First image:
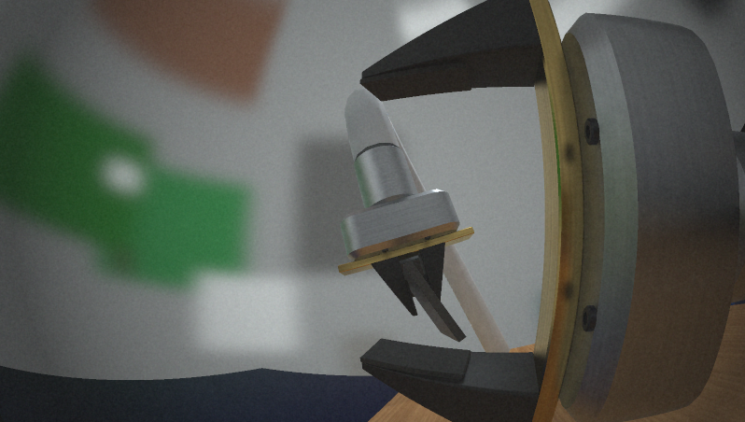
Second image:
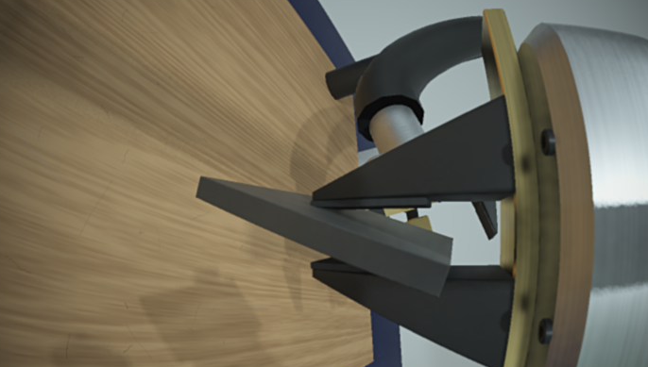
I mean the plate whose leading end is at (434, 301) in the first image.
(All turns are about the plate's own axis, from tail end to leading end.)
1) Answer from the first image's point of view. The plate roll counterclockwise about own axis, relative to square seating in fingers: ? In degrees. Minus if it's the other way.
+18

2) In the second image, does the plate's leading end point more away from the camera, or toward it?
Away

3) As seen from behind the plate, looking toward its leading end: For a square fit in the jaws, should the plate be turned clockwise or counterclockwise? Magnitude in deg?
Counterclockwise, 18 degrees
